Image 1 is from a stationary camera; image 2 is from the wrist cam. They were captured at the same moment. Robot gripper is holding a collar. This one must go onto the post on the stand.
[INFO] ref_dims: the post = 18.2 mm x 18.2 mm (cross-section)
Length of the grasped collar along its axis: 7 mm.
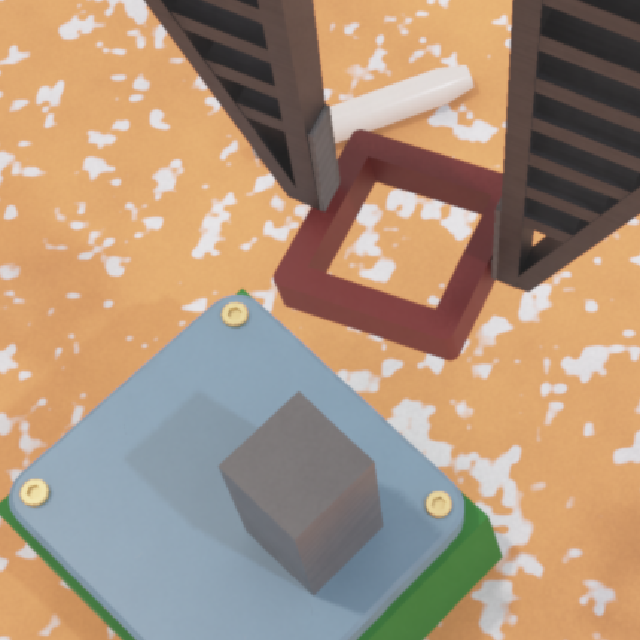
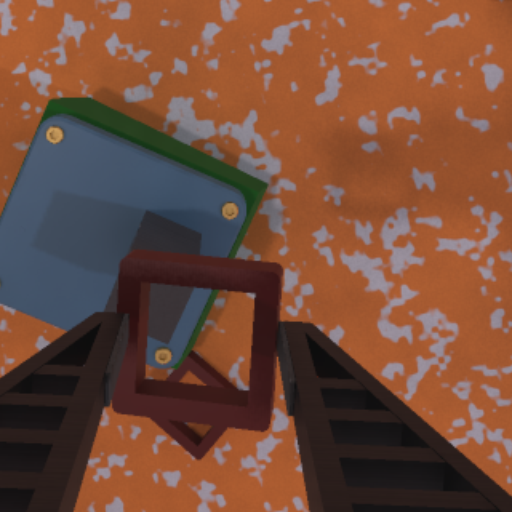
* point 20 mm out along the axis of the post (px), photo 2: [141, 329]
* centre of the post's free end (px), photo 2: [149, 298]
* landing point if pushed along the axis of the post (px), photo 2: [207, 232]
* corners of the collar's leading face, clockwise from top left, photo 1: [363, 153], [532, 206], [456, 364], [279, 305]
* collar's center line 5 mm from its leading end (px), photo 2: [195, 340]
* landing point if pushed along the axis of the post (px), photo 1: [415, 400]
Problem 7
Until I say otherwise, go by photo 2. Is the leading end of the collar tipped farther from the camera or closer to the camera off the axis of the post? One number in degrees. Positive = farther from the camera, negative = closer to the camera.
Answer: 2
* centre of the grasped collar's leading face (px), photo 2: [201, 331]
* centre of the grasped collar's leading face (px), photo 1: [408, 254]
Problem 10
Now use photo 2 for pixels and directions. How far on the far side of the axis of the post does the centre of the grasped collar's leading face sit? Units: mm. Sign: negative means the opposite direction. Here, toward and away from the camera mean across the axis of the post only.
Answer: -19.3
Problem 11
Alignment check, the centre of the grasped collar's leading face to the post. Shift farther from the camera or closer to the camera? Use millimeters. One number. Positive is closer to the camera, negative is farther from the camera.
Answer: -19.3
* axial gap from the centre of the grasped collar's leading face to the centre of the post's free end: 63.3 mm
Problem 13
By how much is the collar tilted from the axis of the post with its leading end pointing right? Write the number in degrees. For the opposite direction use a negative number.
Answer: 10
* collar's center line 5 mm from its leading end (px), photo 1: [402, 236]
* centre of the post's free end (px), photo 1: [296, 463]
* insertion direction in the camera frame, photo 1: [-0.12, 0.41, 0.90]
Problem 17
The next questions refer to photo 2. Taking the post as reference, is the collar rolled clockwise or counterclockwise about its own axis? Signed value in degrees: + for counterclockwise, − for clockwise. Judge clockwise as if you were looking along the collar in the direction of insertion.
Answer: 21
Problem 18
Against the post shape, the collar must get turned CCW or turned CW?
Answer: CW
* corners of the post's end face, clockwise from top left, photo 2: [130, 252], [197, 280], [168, 344], [101, 316]
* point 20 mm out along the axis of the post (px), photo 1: [286, 427]
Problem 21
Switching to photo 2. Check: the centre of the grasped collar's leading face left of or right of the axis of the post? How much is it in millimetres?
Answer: right, 11.5 mm
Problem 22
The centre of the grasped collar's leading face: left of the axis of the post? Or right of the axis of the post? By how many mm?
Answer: right, 11.5 mm
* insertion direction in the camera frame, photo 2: [-0.02, -0.14, 0.99]
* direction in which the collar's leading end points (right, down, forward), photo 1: [0.01, 0.52, 0.86]
